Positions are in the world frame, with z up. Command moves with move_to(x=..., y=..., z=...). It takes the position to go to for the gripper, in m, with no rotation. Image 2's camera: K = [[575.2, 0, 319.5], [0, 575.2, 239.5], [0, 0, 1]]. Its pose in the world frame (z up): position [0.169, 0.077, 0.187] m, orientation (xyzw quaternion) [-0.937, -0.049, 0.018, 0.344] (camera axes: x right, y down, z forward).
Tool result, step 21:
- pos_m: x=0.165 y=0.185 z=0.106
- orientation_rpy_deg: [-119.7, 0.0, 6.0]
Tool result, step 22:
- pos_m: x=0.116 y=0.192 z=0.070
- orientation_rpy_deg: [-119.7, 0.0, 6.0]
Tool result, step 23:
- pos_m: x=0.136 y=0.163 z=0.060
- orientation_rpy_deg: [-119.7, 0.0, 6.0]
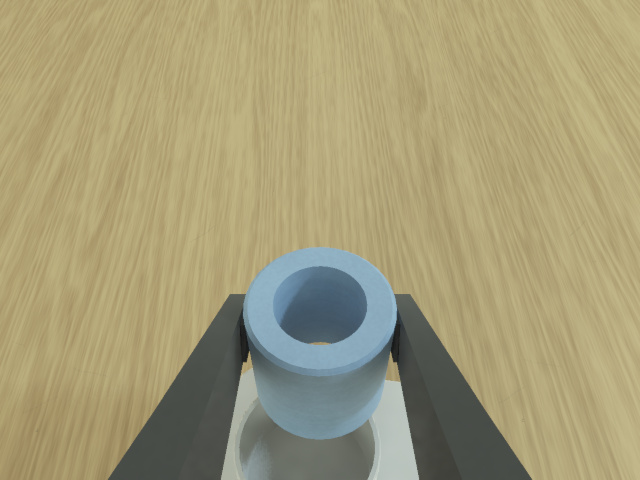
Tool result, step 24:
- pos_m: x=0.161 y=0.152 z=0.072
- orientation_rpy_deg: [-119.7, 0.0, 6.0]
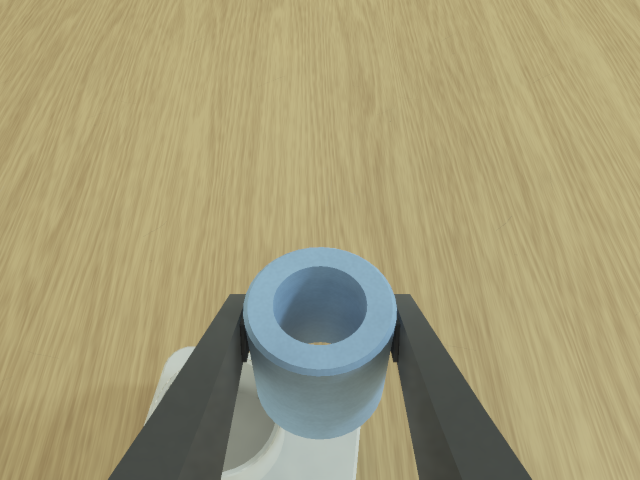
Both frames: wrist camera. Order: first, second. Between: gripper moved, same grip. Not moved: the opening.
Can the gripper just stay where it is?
move_to(x=0.161, y=0.152, z=0.072)

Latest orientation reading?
[-119.7, 0.0, 6.0]

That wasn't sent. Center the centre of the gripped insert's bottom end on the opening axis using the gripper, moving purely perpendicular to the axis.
move_to(x=0.134, y=0.147, z=0.072)
